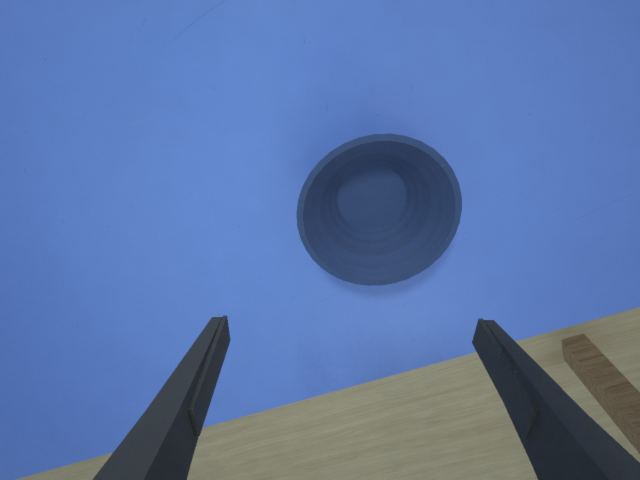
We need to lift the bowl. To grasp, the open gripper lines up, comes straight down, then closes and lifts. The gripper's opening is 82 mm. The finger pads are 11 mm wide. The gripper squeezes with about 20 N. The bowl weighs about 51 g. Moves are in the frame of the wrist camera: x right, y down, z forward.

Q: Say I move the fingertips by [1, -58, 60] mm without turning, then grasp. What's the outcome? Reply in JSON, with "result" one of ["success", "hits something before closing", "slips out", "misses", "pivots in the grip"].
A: {"result": "misses"}

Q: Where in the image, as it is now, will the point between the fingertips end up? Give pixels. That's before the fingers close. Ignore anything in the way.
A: [343, 182]

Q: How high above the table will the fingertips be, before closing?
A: 39 mm

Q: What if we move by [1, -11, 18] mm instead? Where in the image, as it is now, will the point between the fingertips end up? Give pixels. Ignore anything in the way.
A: [350, 287]

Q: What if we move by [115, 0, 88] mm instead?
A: [534, 290]

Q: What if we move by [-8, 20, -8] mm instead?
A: [328, 400]
